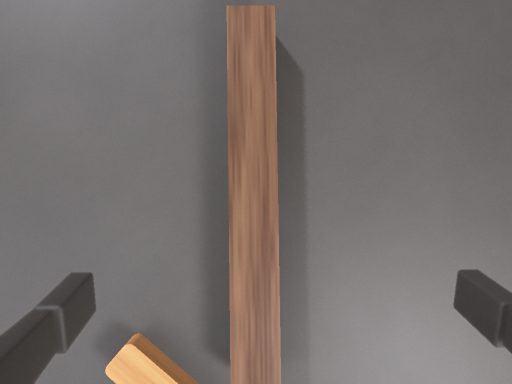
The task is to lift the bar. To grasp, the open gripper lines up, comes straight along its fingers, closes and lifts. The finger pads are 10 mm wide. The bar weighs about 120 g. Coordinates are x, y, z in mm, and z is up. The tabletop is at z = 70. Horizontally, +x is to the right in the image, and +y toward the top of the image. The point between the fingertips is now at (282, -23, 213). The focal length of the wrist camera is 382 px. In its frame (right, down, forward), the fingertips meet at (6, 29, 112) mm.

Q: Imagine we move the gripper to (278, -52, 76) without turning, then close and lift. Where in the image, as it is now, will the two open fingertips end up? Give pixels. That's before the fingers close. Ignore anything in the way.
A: (171, 291) and (334, 290)

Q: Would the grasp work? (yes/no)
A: yes
